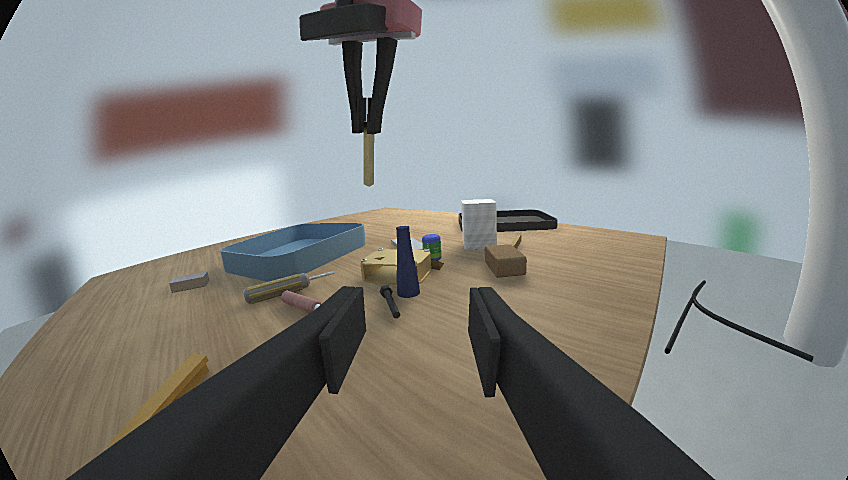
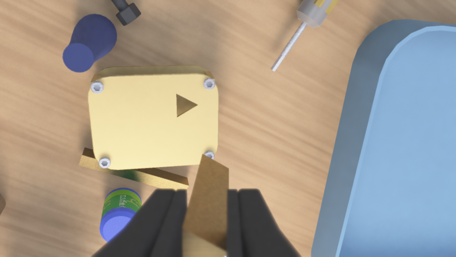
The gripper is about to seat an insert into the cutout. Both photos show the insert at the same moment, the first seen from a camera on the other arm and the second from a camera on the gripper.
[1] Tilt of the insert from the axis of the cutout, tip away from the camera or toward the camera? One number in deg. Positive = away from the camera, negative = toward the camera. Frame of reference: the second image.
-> 14
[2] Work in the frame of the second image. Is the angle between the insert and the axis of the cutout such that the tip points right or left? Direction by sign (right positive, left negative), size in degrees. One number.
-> 7
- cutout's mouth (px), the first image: [379, 258]
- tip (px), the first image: [369, 185]
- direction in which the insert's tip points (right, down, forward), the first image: [-0.06, 0.88, 0.47]
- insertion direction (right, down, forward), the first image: [0.06, 0.97, 0.25]
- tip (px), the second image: [211, 168]
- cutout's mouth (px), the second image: [183, 105]
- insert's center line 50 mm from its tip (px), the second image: [202, 224]
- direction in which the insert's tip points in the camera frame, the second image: [0.00, -0.17, 0.99]
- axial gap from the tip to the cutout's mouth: 78.1 mm
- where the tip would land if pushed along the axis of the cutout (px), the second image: [189, 102]
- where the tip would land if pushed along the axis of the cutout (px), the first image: [376, 258]
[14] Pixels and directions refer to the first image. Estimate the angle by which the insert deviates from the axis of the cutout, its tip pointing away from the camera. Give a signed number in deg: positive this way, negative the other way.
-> 15
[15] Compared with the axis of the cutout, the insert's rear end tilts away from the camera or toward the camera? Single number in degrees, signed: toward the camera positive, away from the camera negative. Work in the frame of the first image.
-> 15
